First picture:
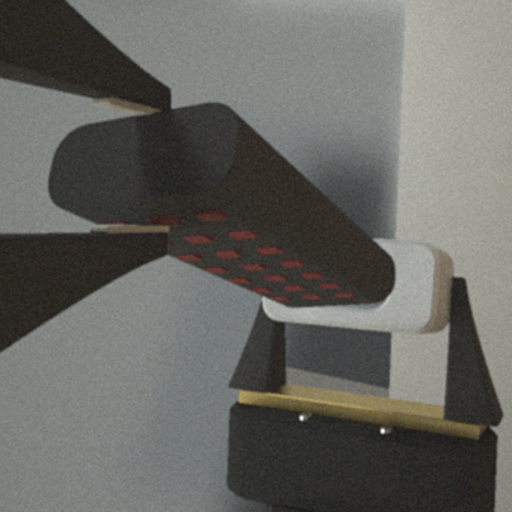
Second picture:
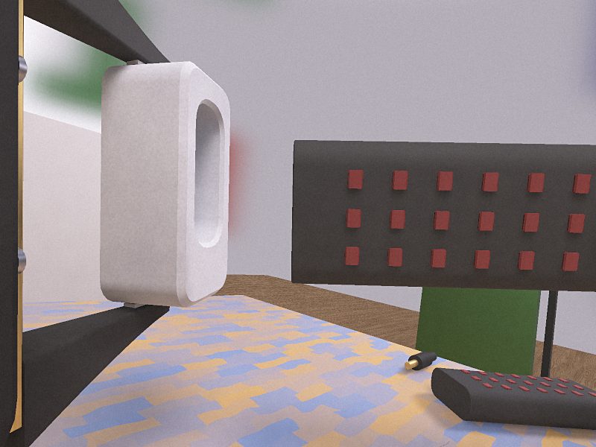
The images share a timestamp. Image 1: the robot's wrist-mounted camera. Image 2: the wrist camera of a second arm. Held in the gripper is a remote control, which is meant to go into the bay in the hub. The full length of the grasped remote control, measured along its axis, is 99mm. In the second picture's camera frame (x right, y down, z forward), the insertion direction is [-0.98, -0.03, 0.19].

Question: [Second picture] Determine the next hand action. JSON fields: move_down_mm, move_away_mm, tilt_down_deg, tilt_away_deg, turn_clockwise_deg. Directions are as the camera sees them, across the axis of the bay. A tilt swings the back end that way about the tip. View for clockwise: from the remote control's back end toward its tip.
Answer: {"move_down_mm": -11.2, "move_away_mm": 1.0, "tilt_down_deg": 0, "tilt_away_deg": -9, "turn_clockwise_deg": 8}

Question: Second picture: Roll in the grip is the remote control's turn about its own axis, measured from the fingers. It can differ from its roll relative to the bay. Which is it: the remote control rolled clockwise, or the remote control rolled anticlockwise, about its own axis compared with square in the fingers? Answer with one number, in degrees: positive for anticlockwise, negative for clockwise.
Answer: 8
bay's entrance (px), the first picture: (335, 280)
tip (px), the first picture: (334, 278)
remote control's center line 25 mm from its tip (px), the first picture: (302, 259)
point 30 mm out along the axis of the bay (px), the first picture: (300, 274)
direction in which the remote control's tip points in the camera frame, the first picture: [0.32, 0.30, 0.90]
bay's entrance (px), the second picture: (210, 175)
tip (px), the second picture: (293, 212)
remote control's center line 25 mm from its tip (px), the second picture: (376, 214)
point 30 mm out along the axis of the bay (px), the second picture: (304, 175)
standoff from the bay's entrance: 27.1 mm
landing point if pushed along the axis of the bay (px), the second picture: (209, 210)
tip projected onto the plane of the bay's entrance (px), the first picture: (362, 284)
